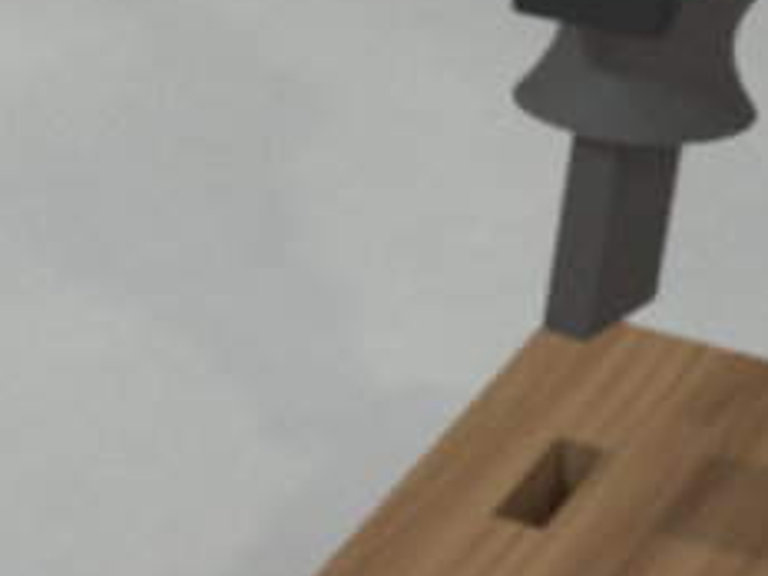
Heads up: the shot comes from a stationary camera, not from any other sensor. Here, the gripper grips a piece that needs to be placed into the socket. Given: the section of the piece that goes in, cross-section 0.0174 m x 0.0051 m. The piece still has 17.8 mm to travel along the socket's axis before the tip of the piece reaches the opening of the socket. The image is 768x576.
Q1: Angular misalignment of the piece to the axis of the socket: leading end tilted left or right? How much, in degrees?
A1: left, 3°

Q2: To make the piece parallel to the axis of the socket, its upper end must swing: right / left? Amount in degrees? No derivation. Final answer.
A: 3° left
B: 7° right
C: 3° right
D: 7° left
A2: A

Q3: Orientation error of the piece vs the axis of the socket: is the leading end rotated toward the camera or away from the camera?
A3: toward

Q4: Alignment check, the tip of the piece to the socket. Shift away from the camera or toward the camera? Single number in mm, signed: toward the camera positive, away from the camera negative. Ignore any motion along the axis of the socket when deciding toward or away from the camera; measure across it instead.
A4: 6

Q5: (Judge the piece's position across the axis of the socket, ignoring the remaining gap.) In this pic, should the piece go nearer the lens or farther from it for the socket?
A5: Nearer
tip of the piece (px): (599, 315)
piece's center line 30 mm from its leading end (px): (644, 44)
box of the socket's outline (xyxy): [490, 436, 609, 530]
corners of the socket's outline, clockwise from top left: (557, 436), (609, 451), (543, 530), (490, 515)
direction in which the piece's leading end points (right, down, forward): [-0.06, 0.90, 0.44]
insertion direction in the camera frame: [0.03, 0.83, 0.56]
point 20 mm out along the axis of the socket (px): (567, 322)
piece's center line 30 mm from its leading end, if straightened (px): (627, 60)
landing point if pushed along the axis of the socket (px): (583, 457)
